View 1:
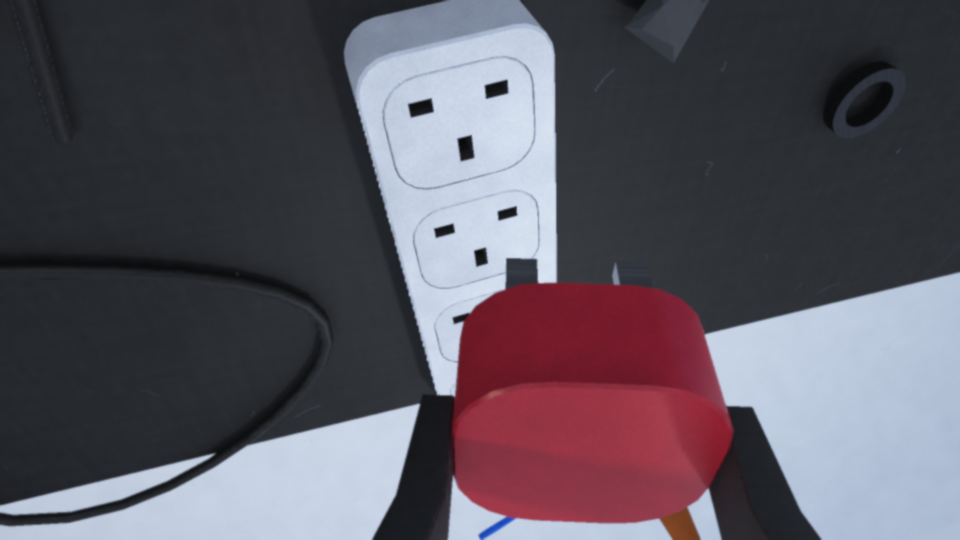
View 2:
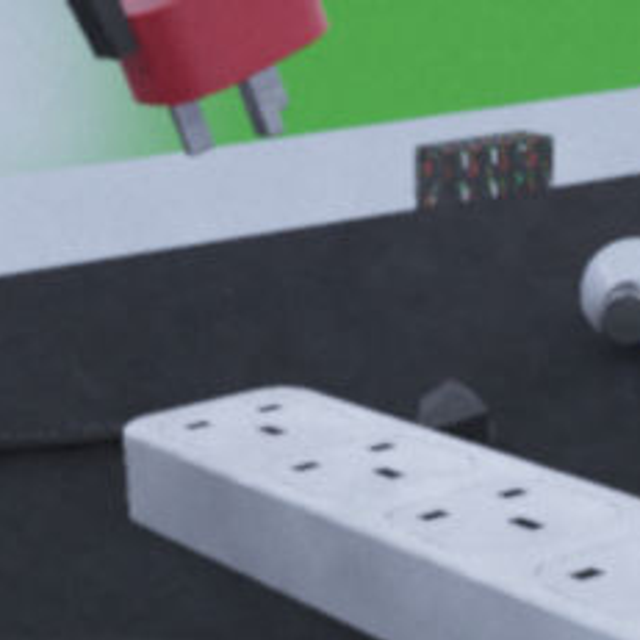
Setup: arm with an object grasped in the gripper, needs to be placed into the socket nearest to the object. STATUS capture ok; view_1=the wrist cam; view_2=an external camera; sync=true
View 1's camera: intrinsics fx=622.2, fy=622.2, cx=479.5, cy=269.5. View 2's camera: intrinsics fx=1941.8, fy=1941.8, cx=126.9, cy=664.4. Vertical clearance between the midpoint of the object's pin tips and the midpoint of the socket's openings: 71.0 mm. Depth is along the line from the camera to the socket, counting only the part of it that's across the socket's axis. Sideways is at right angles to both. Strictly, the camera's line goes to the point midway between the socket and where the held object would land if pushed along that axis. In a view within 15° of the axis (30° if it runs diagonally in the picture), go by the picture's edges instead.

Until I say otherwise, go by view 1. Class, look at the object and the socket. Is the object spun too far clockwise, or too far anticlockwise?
clockwise
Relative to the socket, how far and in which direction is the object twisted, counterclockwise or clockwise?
It's twisted 7° clockwise.
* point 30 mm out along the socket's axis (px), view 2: (249, 306)
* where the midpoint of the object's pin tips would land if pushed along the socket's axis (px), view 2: (269, 420)
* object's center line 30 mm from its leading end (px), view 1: (581, 417)
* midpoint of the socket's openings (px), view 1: (463, 127)
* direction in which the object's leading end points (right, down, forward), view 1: [0.04, -0.67, 0.74]
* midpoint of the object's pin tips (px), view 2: (256, 133)
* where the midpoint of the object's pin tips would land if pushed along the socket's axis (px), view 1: (477, 123)
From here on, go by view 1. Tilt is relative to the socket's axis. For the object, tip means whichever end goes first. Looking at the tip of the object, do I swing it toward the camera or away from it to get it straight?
Toward
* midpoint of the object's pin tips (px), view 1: (570, 298)
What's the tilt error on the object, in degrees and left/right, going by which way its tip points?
16° right
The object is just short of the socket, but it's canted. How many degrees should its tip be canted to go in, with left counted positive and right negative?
+16°
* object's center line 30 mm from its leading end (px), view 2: (210, 12)
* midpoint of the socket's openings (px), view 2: (254, 424)
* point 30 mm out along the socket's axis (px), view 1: (494, 189)
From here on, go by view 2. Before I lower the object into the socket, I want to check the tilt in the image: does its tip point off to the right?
Yes
